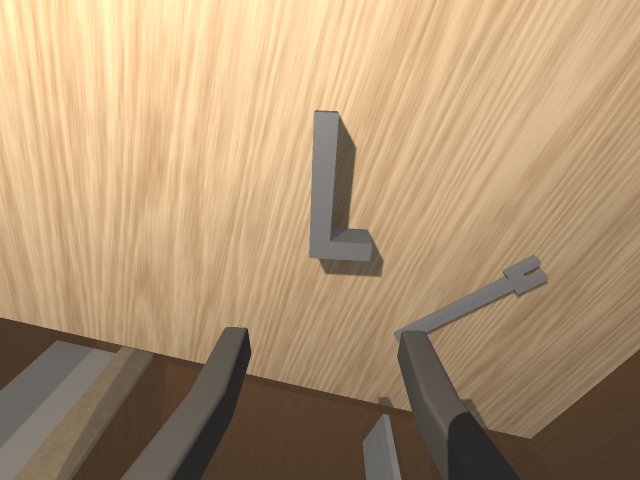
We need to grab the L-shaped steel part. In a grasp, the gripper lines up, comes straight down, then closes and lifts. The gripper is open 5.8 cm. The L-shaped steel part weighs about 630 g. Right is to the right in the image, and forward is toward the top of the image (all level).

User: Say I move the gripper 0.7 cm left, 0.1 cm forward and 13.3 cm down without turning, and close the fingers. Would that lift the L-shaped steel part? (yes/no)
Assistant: no
